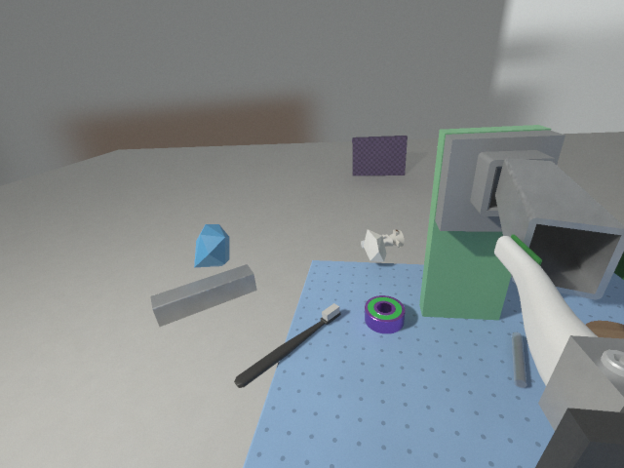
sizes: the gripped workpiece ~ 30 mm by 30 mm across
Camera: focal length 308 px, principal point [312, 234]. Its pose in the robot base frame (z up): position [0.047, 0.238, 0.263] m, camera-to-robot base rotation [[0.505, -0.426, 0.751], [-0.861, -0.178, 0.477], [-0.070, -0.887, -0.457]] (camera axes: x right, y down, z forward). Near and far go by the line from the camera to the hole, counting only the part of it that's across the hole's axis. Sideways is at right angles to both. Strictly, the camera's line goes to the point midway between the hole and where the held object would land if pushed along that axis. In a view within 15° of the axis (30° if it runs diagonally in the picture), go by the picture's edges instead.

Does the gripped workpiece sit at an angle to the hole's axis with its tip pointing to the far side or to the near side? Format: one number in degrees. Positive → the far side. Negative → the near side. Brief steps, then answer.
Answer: Tip at [523, 180]
50 mm back along its center line: [533, 200]
If it were straight, that would be at [561, 207]
The difference has a component of 21.2 px to the near side
At about 1.55 px/mm, that's 21.2 / 1.55 = 13.7 mm
Its tail end leans asin(13.7 / 50) = 16° that way, so its tip points to the far side
Final answer: 16
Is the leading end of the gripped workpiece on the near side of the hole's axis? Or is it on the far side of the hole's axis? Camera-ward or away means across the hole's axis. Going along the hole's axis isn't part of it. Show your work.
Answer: Tip at [523, 180], hole at [516, 189]
Gap along the axis ≈ 8.4 mm
Pushed straight in, it lands at [517, 177]
Its miss has a component of 8.1 px to the near side
Scale that way ≈ 1.23 px/mm
Offset = 8.1 / 1.23 = 6.6 mm
Final answer: Near side
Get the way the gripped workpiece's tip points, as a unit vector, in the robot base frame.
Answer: [0.99, 0.09, -0.07]
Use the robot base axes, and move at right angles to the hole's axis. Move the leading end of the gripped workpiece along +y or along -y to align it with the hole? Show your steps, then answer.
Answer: Move toward the bottom of the picture ≈ 6.9 mm, along [-0.22, 0.54, -0.81]
Move to the far side ≈ 6.6 mm, along [0.30, -0.75, -0.59]
y: 6.9 × 0.54 + 6.6 × -0.75 = -1.2 mm
Final answer: -y
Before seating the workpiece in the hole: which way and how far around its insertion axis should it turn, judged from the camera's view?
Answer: counterclockwise 3°
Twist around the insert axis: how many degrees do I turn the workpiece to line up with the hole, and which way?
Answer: 3°, counterclockwise
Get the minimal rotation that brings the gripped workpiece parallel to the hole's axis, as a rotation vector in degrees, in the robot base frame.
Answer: [1, -4, 17]
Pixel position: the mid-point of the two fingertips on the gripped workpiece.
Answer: [554, 246]
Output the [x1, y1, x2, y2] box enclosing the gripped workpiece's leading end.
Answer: [494, 158, 554, 202]
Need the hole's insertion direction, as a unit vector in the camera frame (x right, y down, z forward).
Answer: [0.15, -0.46, 0.87]
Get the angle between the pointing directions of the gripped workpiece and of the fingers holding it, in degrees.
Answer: 19
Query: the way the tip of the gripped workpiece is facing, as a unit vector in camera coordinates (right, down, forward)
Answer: [0.43, -0.38, 0.82]
